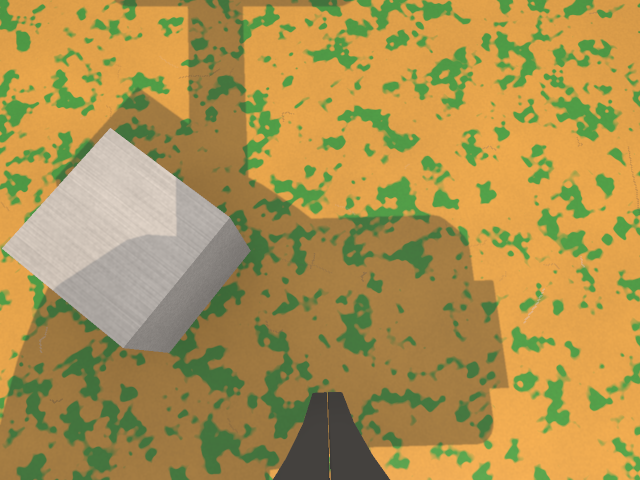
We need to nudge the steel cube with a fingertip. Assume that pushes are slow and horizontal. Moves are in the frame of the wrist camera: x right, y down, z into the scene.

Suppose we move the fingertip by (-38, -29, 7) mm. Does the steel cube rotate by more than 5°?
No.

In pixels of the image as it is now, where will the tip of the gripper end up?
(172, 274)
